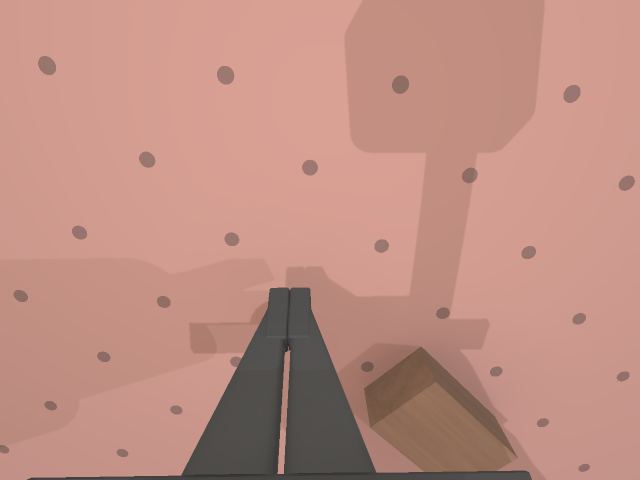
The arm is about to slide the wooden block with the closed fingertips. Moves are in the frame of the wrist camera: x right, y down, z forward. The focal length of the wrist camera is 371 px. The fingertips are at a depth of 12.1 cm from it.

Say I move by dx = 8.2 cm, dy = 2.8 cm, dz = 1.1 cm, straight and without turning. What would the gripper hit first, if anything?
Nothing

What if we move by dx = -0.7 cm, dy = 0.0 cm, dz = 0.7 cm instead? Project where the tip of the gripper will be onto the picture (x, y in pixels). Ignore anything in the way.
(272, 292)

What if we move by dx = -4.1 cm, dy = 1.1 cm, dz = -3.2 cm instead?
(107, 362)

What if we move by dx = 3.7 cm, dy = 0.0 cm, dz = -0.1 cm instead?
(406, 295)

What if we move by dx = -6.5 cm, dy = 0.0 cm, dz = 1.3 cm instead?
(114, 289)

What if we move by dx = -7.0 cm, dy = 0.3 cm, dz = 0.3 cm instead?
(82, 302)
